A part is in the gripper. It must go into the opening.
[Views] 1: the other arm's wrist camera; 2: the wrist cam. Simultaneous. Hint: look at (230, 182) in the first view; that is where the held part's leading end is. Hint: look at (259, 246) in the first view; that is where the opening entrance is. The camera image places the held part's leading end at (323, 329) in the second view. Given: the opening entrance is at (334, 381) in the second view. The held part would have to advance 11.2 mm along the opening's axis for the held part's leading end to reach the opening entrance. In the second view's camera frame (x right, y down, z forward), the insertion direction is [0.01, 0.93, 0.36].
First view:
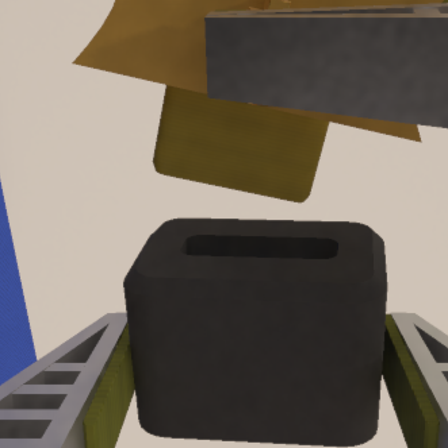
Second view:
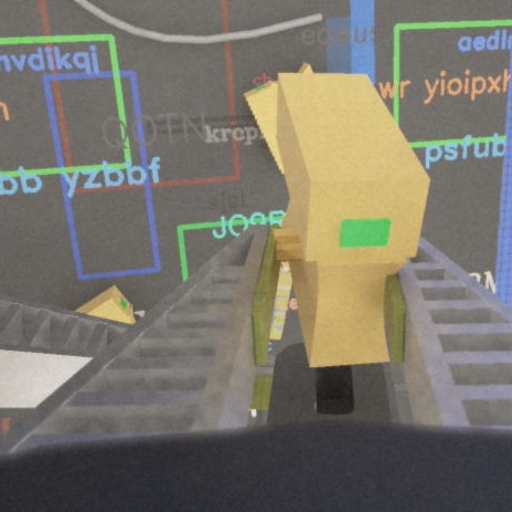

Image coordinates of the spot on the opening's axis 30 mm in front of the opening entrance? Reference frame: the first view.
(256, 48)

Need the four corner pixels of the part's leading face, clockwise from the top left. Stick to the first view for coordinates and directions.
(156, 160), (300, 190), (305, 204), (154, 173)

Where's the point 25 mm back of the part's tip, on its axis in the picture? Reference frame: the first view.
(269, 7)

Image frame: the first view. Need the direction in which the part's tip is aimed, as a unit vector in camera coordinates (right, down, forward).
[-0.23, 0.88, 0.42]

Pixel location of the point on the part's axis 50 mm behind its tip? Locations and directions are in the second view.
(342, 123)

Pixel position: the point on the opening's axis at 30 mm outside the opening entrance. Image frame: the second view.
(332, 258)

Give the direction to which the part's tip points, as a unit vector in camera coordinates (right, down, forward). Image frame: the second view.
[-0.07, 0.82, 0.57]

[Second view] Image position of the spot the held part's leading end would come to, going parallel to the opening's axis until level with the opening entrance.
(324, 372)

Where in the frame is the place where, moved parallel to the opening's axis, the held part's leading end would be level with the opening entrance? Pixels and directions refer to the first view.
(232, 251)

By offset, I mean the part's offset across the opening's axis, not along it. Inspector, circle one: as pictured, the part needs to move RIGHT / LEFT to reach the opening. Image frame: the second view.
Right

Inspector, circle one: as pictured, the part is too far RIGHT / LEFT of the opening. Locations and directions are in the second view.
Left

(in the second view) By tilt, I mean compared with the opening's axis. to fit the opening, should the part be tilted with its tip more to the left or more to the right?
right

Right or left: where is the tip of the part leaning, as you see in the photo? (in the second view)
left

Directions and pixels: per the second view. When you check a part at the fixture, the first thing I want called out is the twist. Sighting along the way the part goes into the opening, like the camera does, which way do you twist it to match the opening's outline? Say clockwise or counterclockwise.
clockwise

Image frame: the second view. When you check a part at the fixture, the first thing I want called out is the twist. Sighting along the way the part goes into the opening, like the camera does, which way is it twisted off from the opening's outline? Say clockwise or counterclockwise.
counterclockwise

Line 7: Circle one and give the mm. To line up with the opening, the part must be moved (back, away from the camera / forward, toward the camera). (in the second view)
Forward, toward the camera, 4 mm

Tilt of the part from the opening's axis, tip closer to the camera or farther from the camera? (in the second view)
farther

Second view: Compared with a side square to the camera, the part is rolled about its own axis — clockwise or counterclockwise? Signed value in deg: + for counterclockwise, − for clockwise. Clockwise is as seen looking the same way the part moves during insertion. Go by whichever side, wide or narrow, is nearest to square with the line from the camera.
13.2

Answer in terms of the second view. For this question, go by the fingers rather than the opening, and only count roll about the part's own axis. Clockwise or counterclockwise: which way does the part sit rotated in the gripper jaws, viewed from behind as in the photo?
Counterclockwise

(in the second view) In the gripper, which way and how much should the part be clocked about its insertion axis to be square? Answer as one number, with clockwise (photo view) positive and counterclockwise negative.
9.3°

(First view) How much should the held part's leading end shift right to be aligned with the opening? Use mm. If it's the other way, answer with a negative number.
4
